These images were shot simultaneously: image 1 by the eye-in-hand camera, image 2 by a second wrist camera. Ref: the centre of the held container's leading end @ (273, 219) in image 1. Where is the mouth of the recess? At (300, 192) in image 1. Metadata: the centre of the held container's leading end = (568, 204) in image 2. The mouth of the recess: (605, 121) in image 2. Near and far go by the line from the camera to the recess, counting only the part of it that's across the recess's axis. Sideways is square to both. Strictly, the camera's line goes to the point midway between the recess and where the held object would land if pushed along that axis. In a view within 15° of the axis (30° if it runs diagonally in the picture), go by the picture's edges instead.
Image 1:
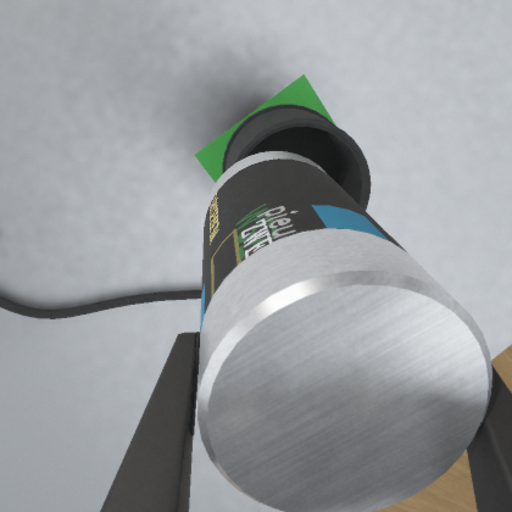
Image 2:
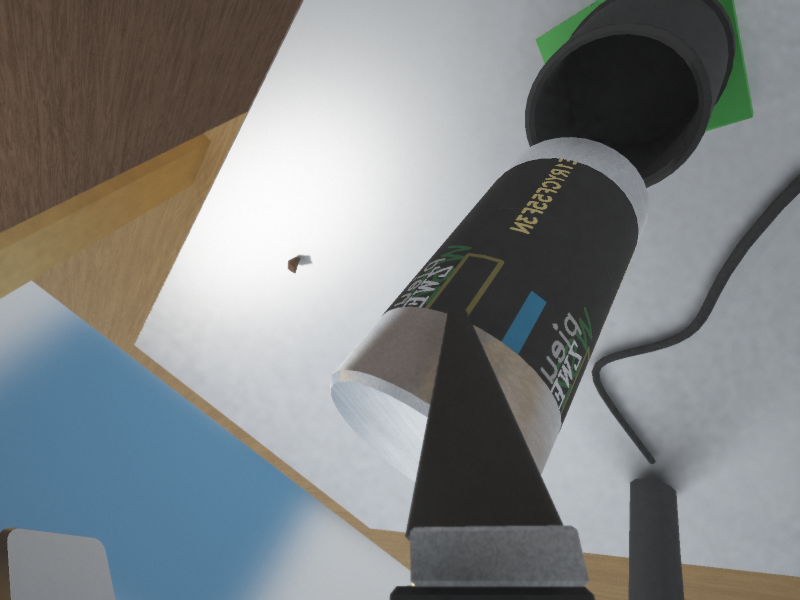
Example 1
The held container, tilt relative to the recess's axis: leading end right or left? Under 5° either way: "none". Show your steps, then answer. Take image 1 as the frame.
Leading end at (273, 219)
50 mm back along its center line: (290, 262)
If it were straight, that would be at (289, 262)
The difference has a component of 0.5 px right
At about 2.78 px/mm, that's 0.5 / 2.78 = 0.2 mm
Its tail end leans asin(0.2 / 50) = 0° that way
=> none
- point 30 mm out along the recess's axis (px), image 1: (311, 208)
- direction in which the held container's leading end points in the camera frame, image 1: [-0.09, -0.36, 0.93]
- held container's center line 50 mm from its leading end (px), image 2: (524, 274)
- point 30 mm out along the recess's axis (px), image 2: (585, 152)
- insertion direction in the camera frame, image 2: [0.55, -0.66, 0.51]
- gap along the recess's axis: 40.6 mm
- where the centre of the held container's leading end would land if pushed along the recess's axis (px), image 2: (595, 160)
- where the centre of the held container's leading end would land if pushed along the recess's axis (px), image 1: (264, 195)

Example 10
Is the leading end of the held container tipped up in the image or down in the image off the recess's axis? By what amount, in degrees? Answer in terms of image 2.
0°
